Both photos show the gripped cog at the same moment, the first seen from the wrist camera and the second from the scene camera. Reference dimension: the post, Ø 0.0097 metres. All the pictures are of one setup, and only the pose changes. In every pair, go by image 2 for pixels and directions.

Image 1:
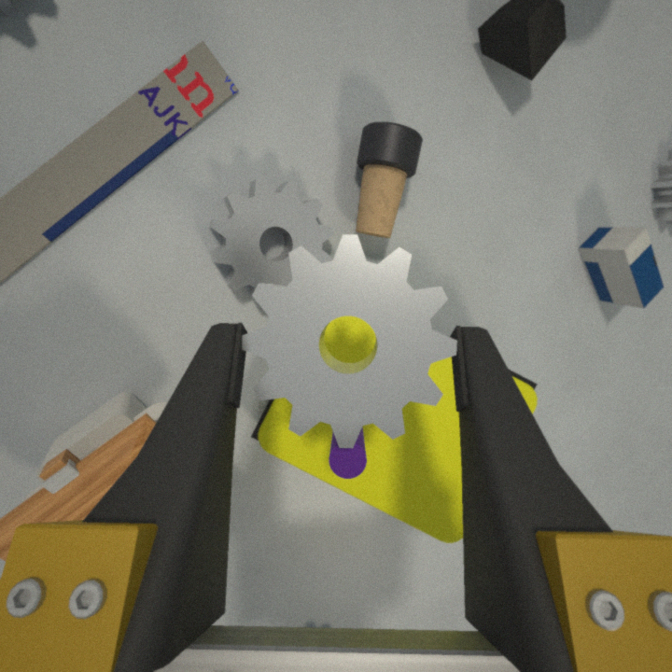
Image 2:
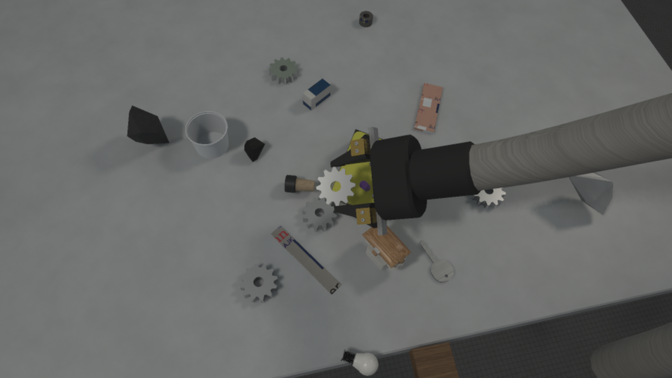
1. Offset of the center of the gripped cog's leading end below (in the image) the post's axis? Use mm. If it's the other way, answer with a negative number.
2.6
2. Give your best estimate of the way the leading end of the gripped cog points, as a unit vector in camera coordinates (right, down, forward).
[0.05, 0.04, 1.00]

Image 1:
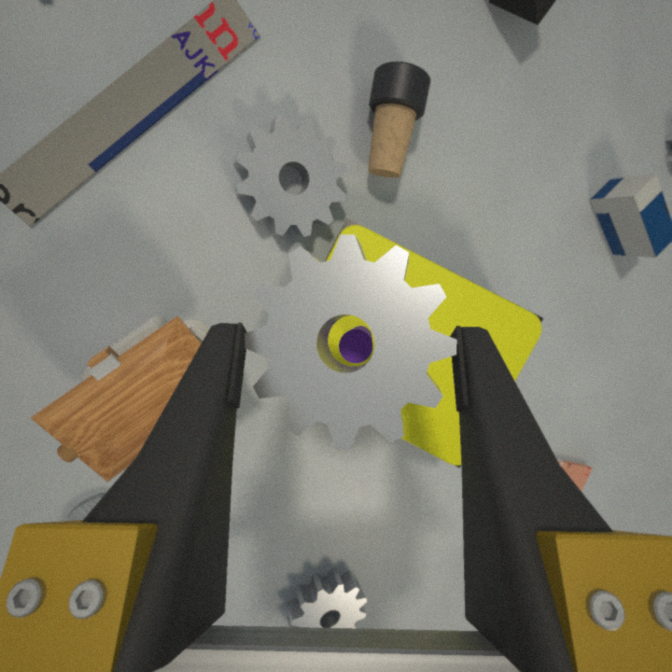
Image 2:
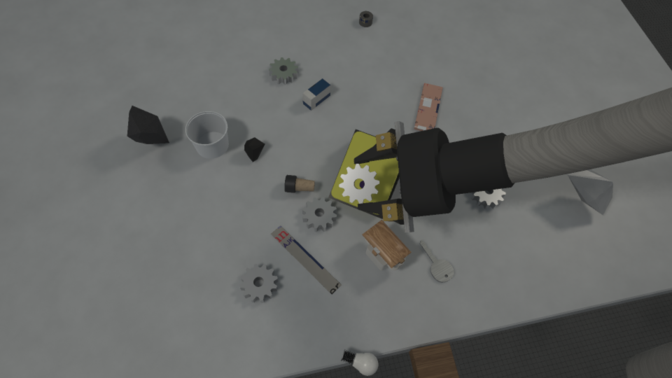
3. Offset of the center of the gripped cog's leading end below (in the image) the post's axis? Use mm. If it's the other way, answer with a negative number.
0.2
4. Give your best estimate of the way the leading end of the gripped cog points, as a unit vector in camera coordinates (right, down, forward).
[0.12, -0.02, 0.99]
